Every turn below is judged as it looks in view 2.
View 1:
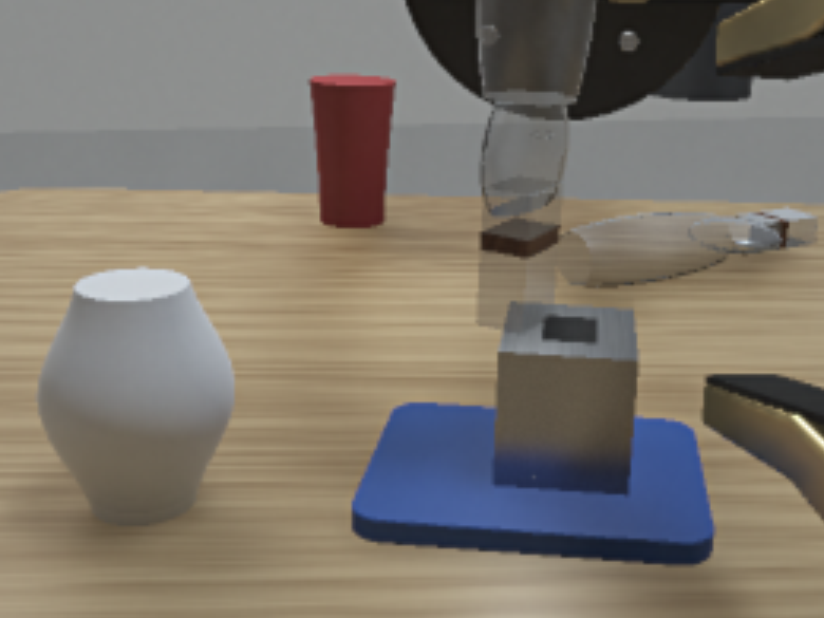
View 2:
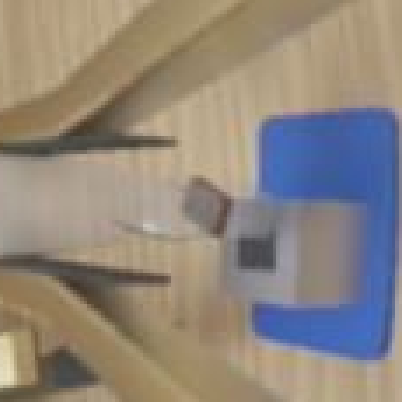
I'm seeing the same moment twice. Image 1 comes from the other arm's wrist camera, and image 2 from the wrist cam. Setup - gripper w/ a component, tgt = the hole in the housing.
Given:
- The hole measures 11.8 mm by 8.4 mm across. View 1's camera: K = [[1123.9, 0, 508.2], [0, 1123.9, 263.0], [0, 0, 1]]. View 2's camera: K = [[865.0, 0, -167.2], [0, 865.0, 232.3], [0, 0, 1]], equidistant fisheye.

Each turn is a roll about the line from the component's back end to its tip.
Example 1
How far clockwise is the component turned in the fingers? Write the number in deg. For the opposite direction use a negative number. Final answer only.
+22
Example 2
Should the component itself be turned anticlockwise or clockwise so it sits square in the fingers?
anticlockwise
